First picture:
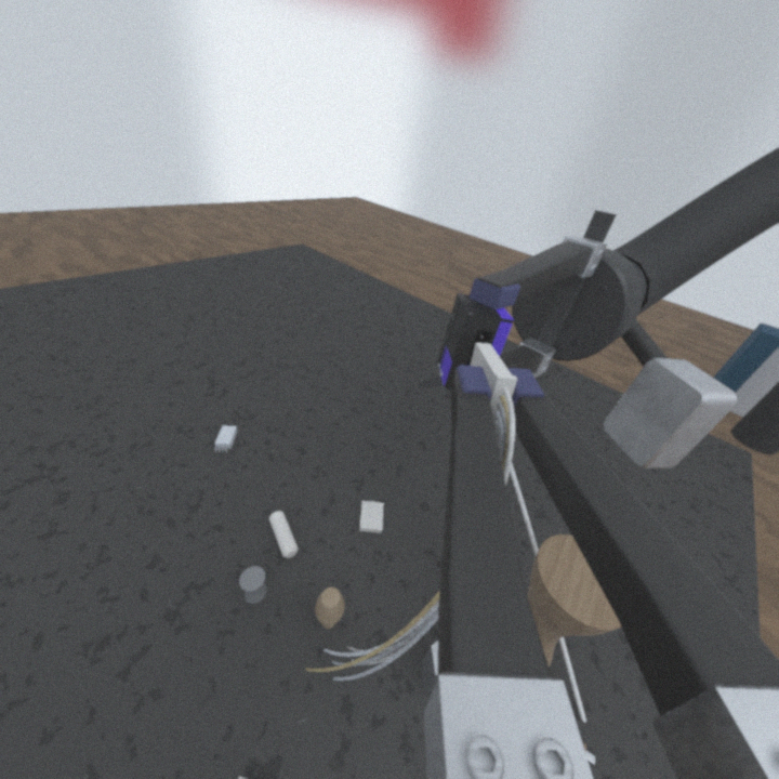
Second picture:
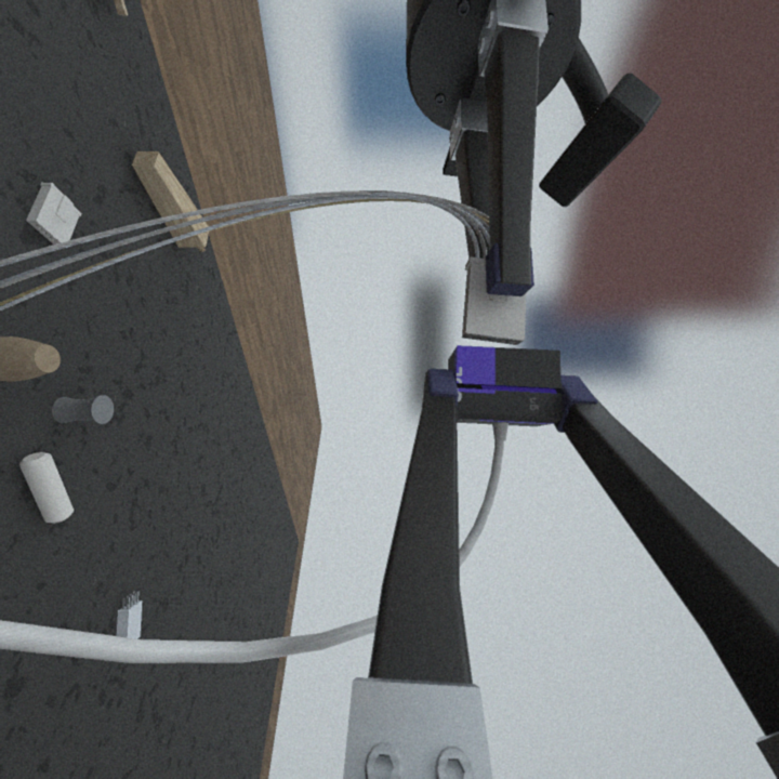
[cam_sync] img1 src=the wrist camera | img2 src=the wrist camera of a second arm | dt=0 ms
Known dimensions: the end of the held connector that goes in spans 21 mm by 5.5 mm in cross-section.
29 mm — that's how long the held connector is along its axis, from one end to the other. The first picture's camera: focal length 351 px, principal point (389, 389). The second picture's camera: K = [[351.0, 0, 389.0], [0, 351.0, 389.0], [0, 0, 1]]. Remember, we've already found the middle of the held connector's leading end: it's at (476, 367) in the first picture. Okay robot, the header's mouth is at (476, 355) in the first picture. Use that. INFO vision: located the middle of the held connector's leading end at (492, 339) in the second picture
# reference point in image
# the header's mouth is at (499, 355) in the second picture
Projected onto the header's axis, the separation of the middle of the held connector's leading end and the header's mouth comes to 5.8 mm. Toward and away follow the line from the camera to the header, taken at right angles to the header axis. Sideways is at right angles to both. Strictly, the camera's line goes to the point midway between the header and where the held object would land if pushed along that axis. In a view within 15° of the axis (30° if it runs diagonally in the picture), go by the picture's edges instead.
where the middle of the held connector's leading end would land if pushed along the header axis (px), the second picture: (492, 355)

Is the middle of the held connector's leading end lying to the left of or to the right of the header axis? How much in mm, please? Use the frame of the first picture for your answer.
2 mm left

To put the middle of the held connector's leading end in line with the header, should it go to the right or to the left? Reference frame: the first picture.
right
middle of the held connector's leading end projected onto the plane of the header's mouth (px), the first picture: (473, 360)

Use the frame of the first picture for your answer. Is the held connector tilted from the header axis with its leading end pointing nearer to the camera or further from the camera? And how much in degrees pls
3 degrees further

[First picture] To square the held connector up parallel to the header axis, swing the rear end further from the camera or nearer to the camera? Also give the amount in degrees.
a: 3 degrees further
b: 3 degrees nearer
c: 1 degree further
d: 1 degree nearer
a

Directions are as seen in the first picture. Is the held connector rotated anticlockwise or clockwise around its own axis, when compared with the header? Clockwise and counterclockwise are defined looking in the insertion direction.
anticlockwise

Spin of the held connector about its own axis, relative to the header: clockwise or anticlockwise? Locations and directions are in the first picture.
anticlockwise
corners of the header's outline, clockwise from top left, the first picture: (478, 329), (493, 332), (475, 379), (461, 377)
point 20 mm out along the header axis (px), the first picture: (489, 382)
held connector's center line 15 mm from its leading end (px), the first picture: (486, 387)

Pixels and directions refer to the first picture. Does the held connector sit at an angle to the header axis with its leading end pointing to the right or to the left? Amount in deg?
2 degrees left
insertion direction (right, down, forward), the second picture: [-0.05, 0.98, -0.17]

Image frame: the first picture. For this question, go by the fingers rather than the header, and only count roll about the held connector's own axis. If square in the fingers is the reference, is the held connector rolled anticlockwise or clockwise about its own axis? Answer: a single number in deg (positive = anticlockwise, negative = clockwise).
-2
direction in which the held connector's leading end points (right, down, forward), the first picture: [-0.02, -0.50, 0.86]
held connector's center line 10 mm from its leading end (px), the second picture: (494, 313)
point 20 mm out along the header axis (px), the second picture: (499, 302)

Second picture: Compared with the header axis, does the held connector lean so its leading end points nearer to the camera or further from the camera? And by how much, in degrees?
1 degree nearer
